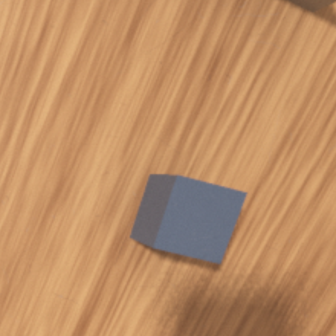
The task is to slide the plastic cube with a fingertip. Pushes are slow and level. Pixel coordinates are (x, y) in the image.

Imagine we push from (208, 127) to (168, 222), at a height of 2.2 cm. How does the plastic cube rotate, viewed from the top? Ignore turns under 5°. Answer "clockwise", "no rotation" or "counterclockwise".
counterclockwise
